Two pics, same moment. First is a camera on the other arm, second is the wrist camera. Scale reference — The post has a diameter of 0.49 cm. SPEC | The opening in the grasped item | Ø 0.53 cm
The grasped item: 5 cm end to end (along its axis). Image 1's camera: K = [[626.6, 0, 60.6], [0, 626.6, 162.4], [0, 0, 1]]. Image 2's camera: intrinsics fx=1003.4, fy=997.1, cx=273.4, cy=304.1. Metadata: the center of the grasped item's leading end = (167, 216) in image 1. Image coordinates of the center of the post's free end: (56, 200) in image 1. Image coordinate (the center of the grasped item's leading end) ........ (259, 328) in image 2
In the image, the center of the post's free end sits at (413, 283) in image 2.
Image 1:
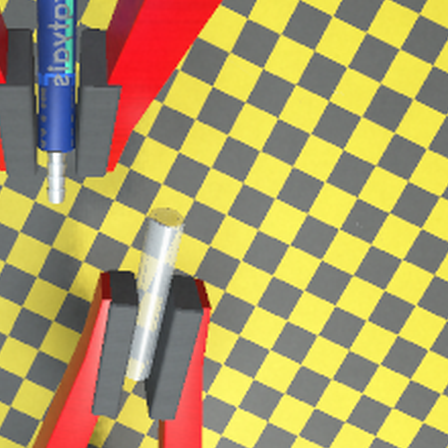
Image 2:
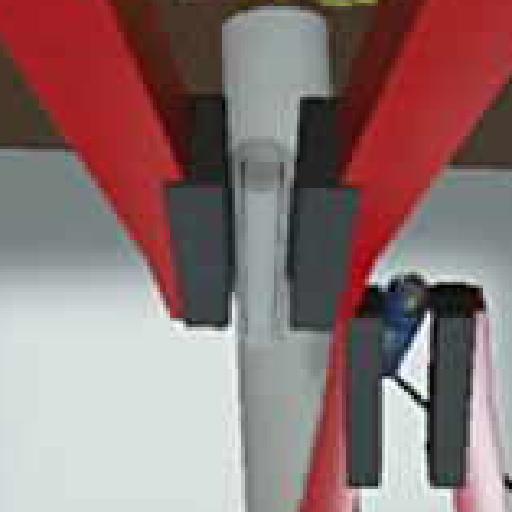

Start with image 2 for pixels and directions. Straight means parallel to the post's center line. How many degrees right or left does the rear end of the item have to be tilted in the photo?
5.0° left.
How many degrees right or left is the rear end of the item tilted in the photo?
5.0° right.
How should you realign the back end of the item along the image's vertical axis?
Tilt it down
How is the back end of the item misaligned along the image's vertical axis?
Tilted up
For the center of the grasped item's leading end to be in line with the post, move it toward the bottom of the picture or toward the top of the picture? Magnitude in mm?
Up, 7.6 mm
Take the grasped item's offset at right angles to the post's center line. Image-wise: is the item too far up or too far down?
Too far down
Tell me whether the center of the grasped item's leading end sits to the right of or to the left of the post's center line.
Left
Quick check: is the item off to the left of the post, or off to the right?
It's off to the left.
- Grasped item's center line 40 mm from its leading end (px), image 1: (140, 341)
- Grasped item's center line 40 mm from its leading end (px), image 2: (261, 206)
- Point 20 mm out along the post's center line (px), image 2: (422, 258)
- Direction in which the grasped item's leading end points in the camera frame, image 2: [-0.02, 0.43, 0.90]
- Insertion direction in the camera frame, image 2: [0.07, 0.17, 0.98]
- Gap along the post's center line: 1.3 mm
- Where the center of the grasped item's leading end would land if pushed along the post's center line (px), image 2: (260, 329)
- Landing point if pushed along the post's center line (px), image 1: (167, 211)
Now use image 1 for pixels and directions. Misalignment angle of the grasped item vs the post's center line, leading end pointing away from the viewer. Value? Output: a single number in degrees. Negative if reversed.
-15.1
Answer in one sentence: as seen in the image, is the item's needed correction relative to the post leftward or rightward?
Its needed correction is leftward.
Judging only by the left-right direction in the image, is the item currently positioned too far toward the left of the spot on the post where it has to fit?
No
